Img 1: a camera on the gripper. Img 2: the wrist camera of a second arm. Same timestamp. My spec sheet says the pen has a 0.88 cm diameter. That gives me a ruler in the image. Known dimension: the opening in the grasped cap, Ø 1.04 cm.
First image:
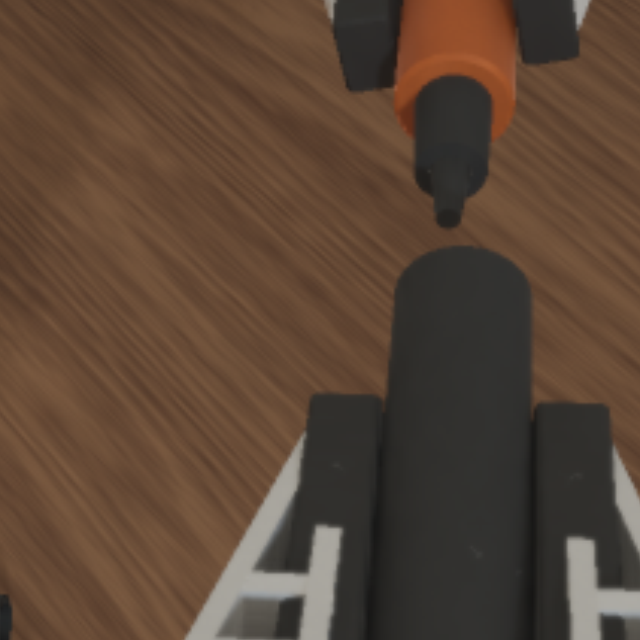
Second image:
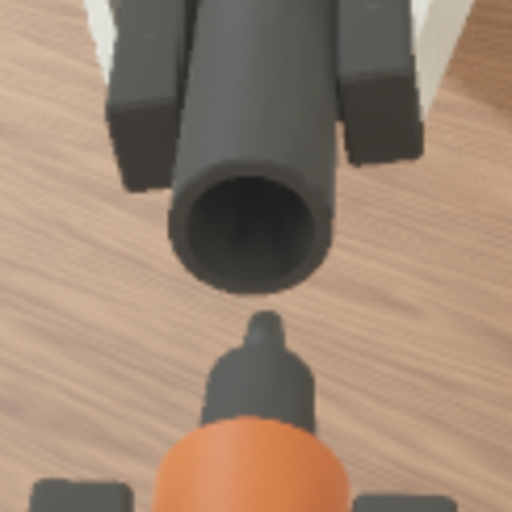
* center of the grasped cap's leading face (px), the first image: [462, 296]
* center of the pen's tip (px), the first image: [448, 219]
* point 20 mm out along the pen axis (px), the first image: [441, 354]
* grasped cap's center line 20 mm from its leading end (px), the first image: [456, 447]
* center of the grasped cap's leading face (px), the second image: [249, 230]
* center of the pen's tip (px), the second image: [266, 323]
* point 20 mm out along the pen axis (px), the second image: [277, 181]
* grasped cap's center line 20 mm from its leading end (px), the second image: [262, 101]
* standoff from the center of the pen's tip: 12 mm
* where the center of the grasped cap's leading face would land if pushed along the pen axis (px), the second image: [241, 321]
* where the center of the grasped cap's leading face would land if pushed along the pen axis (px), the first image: [466, 215]

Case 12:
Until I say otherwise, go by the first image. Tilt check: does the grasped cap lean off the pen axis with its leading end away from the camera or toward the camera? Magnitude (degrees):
0 degrees

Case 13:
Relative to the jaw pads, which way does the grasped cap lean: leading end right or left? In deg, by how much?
0 degrees

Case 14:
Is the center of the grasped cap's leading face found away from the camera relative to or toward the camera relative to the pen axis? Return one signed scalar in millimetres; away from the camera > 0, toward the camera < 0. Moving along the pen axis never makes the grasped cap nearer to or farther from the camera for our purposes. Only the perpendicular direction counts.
-1
